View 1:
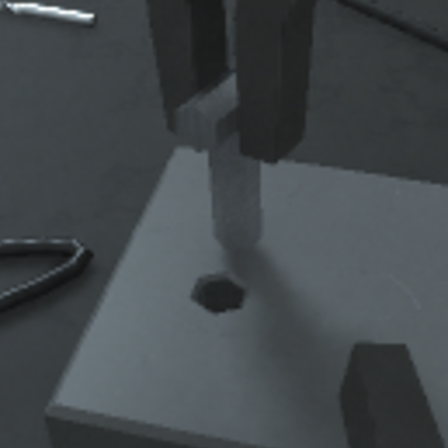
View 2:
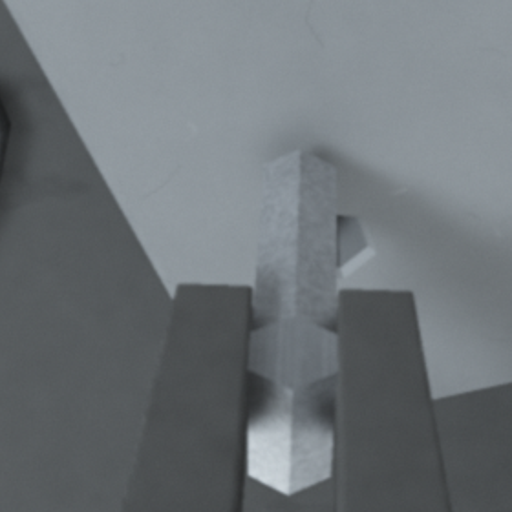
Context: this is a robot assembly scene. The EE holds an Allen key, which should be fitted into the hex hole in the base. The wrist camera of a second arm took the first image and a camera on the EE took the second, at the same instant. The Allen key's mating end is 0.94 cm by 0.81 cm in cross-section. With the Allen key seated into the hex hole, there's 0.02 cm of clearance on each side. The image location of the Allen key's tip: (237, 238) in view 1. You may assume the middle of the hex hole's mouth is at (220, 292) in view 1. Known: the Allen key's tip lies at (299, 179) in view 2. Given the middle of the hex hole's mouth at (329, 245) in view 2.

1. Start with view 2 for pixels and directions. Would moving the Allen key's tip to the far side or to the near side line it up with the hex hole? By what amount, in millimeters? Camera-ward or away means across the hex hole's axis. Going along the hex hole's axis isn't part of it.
far side, 12.5 mm
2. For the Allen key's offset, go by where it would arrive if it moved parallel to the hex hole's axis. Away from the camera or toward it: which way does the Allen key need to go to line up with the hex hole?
away
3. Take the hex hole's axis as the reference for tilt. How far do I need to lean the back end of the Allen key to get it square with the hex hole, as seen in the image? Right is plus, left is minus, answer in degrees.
2°
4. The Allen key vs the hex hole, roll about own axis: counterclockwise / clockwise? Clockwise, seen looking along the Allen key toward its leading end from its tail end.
clockwise
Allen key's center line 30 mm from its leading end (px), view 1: (231, 106)
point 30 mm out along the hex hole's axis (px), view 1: (217, 161)
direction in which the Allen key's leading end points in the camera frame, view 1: [0.08, 0.69, 0.71]
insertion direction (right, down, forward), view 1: [0.06, 0.68, 0.73]
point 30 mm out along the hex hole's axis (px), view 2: (339, 436)
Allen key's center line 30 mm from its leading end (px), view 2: (292, 374)
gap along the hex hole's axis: 2.4 mm
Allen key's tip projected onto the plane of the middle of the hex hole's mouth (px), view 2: (299, 166)
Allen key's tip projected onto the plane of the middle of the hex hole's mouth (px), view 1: (238, 247)
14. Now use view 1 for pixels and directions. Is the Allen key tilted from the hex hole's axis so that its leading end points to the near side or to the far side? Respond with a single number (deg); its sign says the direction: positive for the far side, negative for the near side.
-1
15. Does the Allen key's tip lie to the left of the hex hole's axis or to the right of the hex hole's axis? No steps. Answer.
right
